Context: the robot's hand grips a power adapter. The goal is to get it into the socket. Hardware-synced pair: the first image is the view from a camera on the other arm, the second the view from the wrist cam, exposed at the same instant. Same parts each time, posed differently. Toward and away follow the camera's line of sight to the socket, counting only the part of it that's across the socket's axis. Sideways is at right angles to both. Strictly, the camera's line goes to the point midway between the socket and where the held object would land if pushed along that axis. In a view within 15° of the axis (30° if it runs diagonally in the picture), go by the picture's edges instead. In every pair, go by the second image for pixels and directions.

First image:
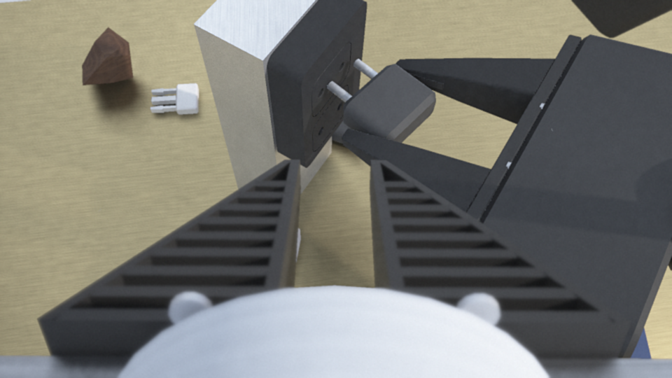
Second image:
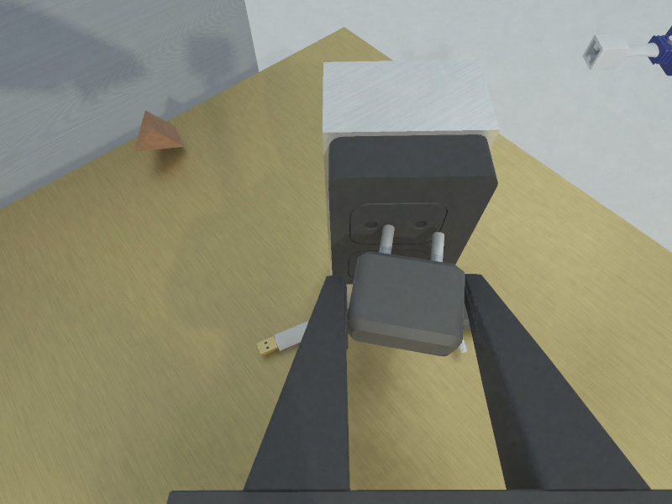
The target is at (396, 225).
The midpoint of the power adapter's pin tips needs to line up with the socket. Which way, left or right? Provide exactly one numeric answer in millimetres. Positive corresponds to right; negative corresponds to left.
-6.4

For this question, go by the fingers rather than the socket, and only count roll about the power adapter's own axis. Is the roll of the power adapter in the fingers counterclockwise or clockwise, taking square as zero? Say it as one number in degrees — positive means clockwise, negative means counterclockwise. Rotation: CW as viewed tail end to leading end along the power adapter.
0.0

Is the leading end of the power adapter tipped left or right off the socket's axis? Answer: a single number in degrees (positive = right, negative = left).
10.7

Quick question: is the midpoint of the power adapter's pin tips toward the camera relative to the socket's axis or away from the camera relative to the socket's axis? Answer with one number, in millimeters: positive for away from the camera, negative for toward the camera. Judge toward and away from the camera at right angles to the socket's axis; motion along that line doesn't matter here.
1.4

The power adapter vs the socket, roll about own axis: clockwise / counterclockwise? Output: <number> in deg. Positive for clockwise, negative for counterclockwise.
0.0

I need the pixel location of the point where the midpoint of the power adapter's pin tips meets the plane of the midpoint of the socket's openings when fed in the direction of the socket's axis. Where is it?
(413, 225)

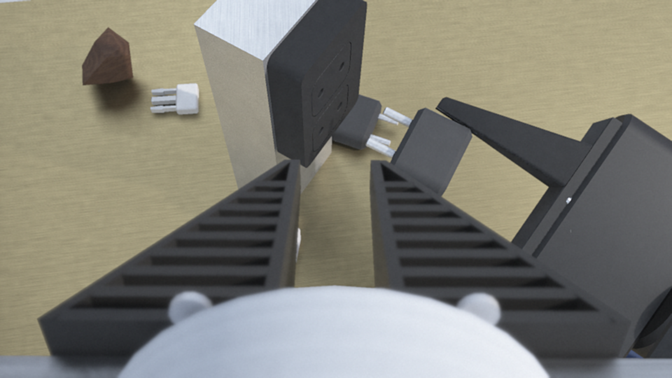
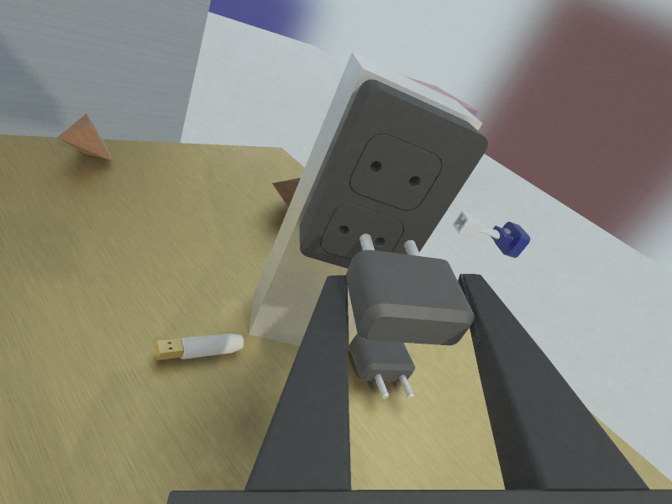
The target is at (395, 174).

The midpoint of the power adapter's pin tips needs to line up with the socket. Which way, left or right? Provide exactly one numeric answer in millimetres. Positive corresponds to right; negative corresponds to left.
13.1

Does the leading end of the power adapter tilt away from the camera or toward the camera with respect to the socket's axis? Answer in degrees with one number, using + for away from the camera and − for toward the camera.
-6.6

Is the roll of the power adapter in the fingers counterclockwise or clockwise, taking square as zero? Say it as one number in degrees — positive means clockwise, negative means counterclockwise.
16.1

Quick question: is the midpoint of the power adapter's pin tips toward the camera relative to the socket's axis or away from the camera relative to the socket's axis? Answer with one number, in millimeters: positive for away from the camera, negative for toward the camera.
11.1

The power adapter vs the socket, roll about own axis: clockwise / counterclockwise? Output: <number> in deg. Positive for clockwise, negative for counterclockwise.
-8.7

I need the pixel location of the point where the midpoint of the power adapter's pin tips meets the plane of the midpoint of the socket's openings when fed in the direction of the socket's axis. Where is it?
(376, 207)

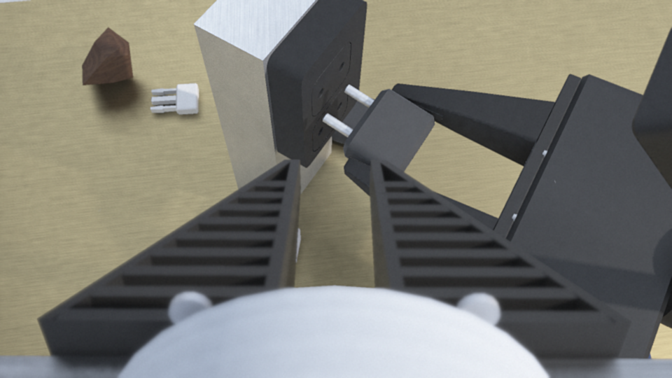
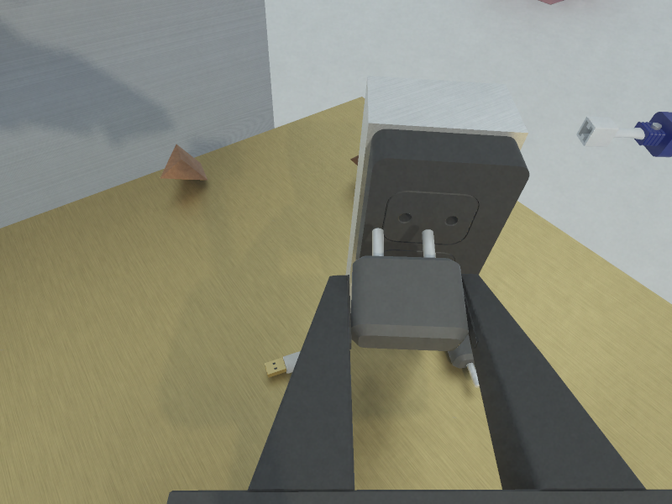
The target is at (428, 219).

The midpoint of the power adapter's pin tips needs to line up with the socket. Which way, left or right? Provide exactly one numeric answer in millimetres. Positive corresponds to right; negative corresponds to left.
10.5

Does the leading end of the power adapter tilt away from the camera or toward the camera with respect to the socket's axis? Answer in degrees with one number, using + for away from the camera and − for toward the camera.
-8.1

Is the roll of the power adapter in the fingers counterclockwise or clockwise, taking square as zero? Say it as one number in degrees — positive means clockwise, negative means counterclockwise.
-0.5

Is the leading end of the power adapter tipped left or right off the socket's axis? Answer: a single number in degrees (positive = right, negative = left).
2.4

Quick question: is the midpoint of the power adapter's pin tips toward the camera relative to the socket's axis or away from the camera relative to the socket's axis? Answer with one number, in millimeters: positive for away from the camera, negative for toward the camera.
-5.1

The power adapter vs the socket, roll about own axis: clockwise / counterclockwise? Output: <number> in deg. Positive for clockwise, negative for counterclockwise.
-3.5

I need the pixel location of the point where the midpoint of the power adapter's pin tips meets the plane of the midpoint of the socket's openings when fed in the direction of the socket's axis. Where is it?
(401, 214)

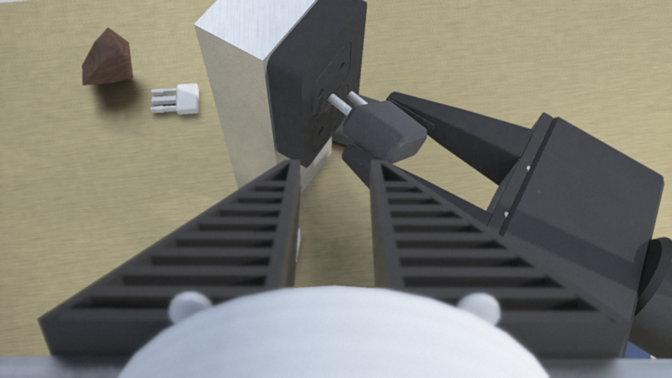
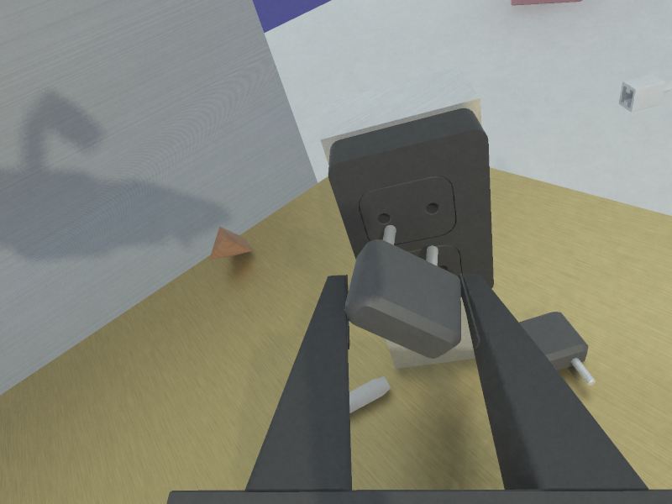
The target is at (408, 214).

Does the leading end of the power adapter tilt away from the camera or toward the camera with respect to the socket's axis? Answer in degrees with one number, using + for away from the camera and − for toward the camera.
-0.9

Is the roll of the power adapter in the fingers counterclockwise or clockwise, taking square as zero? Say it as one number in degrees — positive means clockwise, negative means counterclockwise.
24.6

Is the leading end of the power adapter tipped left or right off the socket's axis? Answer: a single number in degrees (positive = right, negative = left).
11.2

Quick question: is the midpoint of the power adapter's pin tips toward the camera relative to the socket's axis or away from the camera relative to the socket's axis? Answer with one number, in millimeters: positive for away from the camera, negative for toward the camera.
8.3

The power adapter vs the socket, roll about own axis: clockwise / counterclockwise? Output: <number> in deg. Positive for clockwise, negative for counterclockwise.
40.1

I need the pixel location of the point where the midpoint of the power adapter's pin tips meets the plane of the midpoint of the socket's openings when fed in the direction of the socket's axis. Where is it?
(410, 230)

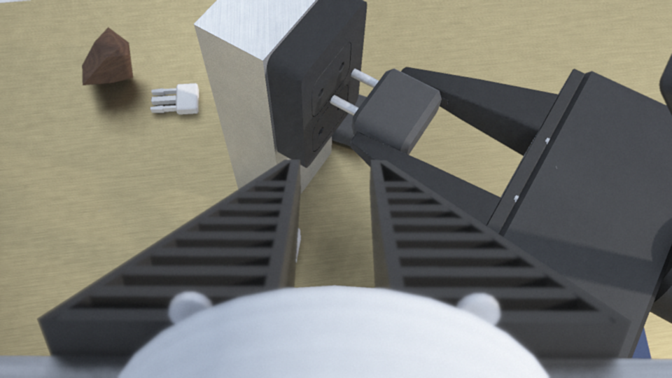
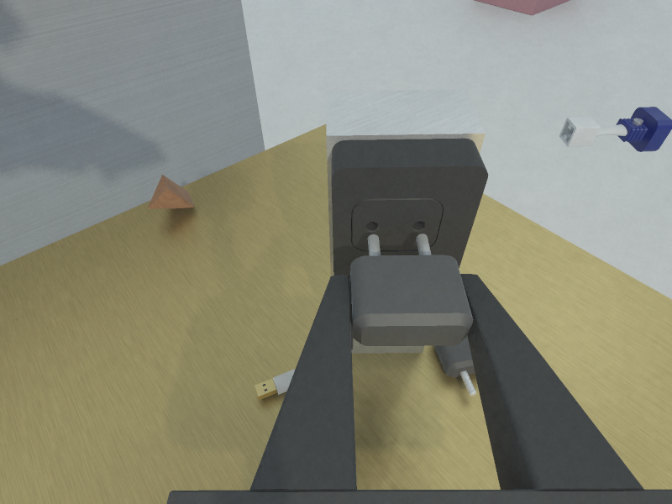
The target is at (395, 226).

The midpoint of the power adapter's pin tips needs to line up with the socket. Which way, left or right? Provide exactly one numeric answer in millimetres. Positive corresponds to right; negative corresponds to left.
0.0

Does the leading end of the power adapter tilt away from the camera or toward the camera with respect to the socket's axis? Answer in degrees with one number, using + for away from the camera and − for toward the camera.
0.0

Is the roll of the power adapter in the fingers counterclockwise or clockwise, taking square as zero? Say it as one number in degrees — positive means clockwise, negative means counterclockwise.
0.0

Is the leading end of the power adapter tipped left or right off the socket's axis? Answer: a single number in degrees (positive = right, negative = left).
0.0

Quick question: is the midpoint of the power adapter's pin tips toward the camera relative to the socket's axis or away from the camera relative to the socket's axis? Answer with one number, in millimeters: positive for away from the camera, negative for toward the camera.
0.0

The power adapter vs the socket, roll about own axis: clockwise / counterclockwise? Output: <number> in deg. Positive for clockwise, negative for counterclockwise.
0.0

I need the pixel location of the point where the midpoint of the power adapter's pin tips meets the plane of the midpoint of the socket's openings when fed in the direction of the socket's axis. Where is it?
(395, 226)

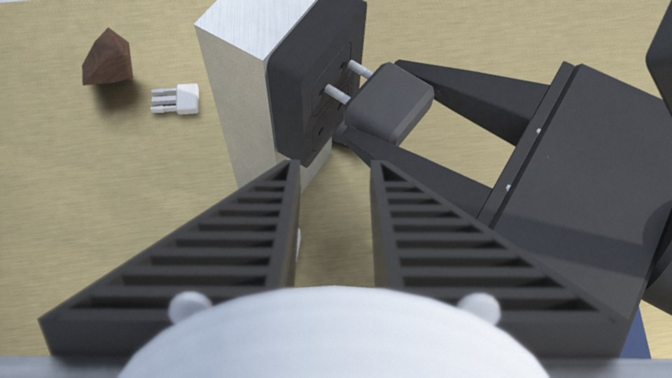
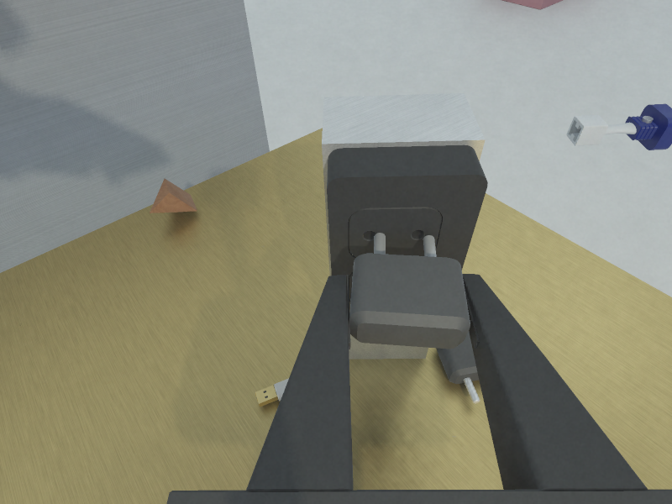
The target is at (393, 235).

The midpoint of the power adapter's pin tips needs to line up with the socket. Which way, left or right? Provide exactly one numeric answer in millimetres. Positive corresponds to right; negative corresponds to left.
-3.9

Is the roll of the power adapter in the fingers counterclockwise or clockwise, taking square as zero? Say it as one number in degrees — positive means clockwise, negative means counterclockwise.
0.0

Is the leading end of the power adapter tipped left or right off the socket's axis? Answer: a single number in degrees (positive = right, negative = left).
4.6

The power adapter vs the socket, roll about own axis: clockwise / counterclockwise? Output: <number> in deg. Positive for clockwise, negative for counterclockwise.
1.0

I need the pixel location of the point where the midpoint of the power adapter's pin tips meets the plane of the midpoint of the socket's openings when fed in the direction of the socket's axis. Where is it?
(403, 235)
